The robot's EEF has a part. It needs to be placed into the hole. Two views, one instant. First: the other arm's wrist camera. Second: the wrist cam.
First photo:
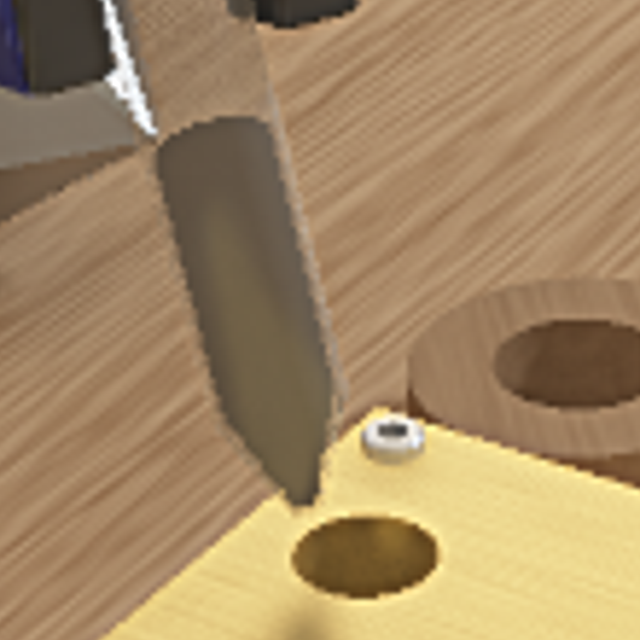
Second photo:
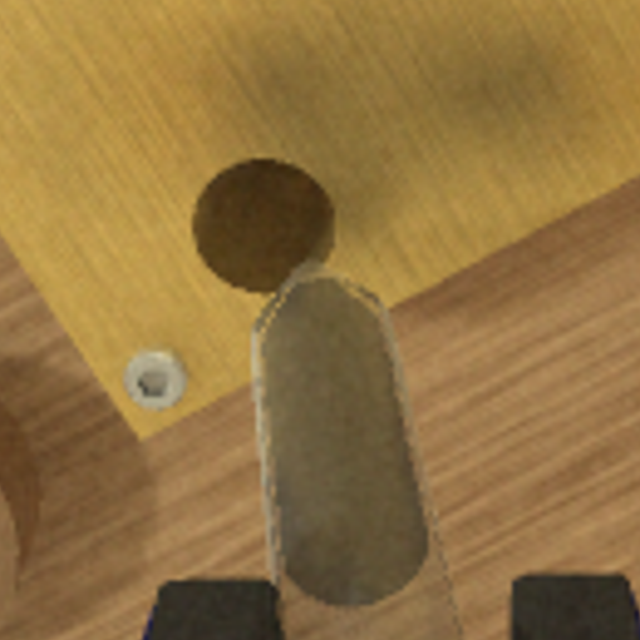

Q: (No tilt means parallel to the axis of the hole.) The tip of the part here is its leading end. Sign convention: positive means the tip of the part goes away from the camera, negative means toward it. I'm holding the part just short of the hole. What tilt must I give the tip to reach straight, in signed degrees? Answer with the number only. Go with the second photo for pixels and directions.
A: 4.5
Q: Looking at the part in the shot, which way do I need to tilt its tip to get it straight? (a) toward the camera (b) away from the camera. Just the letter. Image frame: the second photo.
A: b
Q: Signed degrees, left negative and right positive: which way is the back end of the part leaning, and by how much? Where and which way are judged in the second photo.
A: +8.7°
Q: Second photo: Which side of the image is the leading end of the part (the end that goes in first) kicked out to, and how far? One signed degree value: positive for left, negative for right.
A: 8.7°
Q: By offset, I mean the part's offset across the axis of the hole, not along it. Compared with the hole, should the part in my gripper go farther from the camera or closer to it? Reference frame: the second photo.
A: It should go closer to the camera.
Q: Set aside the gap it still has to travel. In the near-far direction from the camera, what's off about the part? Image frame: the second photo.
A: It's too far from the camera.
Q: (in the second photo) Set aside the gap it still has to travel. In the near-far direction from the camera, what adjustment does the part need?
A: Move it nearer the camera.
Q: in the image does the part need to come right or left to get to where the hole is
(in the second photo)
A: left
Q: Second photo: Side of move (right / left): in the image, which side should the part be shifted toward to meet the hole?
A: Left
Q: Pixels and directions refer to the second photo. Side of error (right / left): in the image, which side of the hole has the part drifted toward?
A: Right
